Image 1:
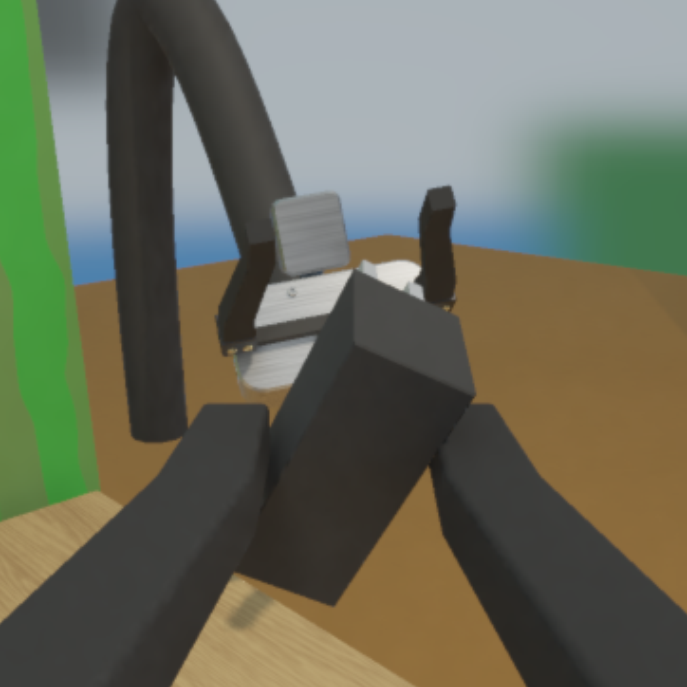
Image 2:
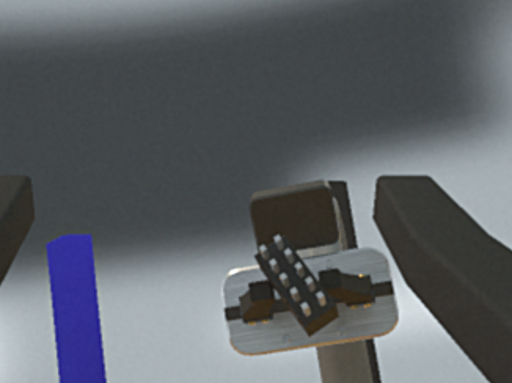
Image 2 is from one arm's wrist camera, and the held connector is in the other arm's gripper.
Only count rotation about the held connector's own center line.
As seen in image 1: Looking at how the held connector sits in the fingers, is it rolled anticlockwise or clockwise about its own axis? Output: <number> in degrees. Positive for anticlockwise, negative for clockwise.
-26.2

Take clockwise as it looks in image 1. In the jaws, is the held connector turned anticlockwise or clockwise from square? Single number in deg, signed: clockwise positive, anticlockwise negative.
26.2
